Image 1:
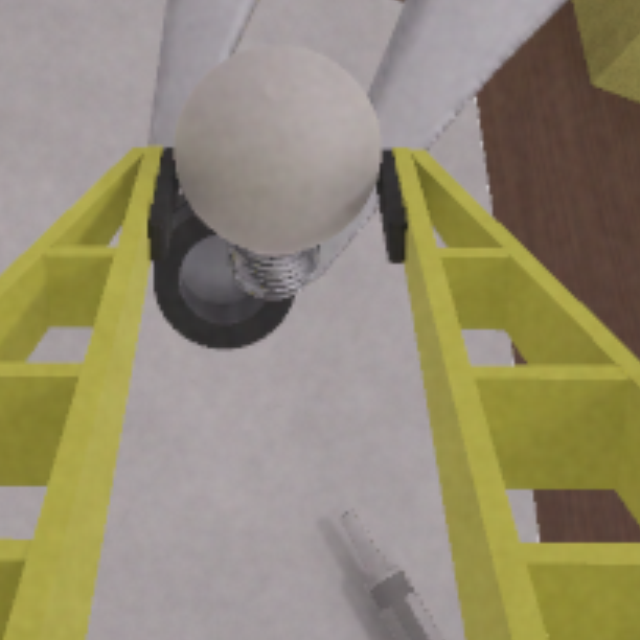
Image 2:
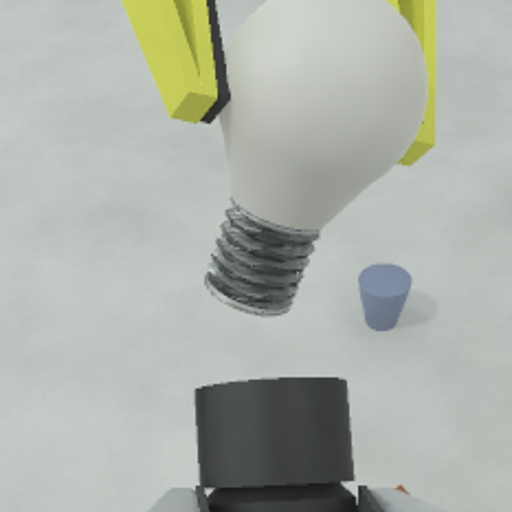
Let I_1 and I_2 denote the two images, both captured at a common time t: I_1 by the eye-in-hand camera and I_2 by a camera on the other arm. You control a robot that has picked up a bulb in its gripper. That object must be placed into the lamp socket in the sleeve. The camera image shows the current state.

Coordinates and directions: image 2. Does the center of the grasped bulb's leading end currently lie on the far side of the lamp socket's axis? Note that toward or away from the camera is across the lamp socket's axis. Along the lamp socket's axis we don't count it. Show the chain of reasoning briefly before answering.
Image 2: leading end at (246, 294), lamp socket at (269, 386)
Image 1: leading end at (272, 261), lamp socket at (225, 279)
Let g be the gap along the axis, d the offset away from image 2's camera, and s the offset to the right in image 2
s ≈ -2.2 mm
In image 2 it looks 11.7 mm out along the axis: 1.0 g - 0.09 d = 11.7
In image 1 it looks -1.4 mm out along the axis: 0.22 g + 0.73 d - 0.65 s = -1.4
Solving: g = 11.1 mm, d = -7.2 mm
=> no

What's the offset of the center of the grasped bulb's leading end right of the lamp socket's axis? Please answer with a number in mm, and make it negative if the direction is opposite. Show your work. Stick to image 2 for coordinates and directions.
Leading end at (246, 294), lamp socket at (269, 386)
Gap along the axis ≈ 11.1 mm
Pushed straight in, it lands at (252, 381)
Its miss has a component of 17.4 px left
Scale that way ≈ 7.81 px/mm
Offset = 17.4 / 7.81 = 2.2 mm
=> -2.2

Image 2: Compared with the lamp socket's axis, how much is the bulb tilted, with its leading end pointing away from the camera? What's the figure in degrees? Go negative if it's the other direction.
35

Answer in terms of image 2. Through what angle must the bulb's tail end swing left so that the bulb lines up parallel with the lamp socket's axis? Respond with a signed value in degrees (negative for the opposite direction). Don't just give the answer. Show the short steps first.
Leading end at (246, 294)
30 mm back along its center line: (332, 61)
If it were straight, that would be at (231, 67)
The difference has a component of 94.9 px right
At about 8.35 px/mm, that's 94.9 / 8.35 = 11.4 mm
Its tail end leans asin(11.4 / 30) = 22° that way, so its leading end points left
=> 22
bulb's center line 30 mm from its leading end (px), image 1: (278, 130)
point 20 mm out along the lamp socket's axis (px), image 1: (231, 314)
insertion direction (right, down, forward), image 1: [-0.06, -0.12, 0.99]
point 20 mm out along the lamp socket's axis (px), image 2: (259, 238)
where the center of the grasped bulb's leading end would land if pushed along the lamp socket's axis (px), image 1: (266, 244)

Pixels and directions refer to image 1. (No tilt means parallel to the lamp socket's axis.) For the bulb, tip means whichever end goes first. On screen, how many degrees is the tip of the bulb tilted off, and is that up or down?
41°, down

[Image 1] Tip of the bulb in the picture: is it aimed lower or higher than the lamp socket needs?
lower

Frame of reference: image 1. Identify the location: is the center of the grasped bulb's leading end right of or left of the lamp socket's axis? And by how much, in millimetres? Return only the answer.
right, 5.8 mm

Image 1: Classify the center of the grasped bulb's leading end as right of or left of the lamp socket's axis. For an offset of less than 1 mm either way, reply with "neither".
right

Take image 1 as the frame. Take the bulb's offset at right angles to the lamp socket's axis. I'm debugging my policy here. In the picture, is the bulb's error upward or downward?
Upward

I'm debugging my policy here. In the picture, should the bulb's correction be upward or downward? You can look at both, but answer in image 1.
Downward
